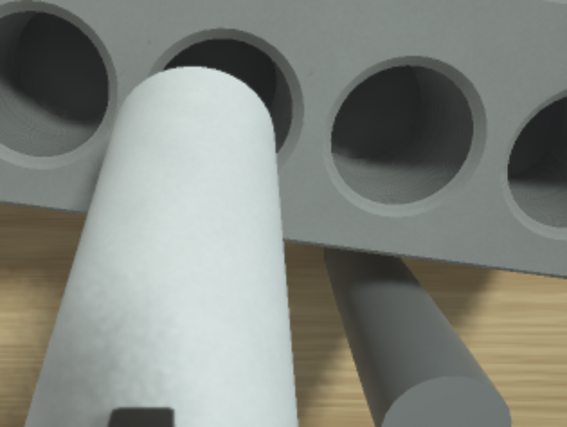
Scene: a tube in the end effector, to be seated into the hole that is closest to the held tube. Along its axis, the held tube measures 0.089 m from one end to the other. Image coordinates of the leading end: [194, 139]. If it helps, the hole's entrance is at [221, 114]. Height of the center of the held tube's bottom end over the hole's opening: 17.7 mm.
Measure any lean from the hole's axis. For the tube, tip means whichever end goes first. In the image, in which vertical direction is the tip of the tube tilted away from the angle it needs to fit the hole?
Up

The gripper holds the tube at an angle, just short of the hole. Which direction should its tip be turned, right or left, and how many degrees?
Left, 2 degrees

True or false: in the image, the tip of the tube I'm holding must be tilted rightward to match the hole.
False

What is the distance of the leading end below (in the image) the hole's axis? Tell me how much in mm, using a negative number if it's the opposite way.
1

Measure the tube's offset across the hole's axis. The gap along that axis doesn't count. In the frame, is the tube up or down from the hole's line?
It's down from the line in the frame.
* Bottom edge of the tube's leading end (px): [195, 199]
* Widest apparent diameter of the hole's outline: 145 px
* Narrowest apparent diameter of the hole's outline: 143 px
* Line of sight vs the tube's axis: 29 degrees
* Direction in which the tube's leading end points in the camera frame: [0.04, -0.61, 0.79]
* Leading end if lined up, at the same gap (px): [222, 134]
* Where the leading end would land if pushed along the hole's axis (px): [196, 119]
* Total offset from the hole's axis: 5 mm
